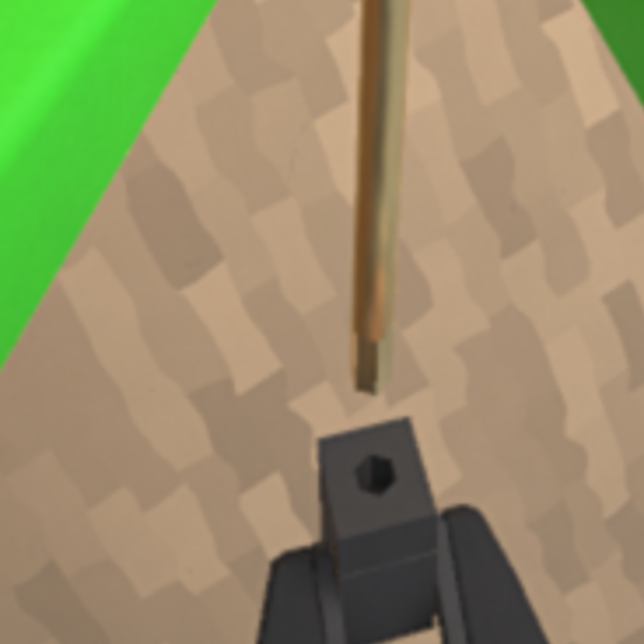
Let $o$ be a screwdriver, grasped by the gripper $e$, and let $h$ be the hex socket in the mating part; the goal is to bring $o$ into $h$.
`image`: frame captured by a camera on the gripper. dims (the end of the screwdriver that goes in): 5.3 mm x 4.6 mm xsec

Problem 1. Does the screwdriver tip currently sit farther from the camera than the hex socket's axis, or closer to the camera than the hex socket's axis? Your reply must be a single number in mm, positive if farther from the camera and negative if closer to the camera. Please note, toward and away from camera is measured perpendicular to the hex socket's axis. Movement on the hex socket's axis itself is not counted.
5

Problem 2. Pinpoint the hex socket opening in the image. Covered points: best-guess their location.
[375, 474]

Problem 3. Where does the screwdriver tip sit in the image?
[370, 378]

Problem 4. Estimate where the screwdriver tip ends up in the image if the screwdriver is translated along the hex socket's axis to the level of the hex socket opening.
[371, 438]
